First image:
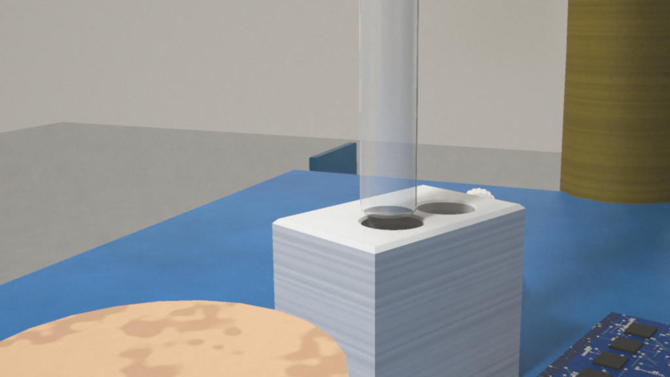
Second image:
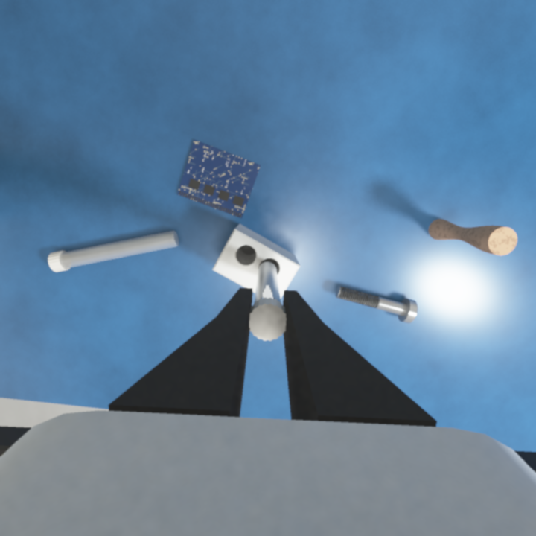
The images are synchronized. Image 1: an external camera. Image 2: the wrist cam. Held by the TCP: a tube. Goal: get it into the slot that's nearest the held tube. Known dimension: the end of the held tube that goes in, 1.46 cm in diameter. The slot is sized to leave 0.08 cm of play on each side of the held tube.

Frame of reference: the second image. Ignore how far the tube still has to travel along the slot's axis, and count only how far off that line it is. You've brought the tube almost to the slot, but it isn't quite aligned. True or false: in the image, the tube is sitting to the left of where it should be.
True
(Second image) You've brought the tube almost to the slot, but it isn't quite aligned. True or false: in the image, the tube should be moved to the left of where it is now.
False
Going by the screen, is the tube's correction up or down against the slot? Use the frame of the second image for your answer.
The correction is up on the screen.
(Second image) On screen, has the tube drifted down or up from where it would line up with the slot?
Down
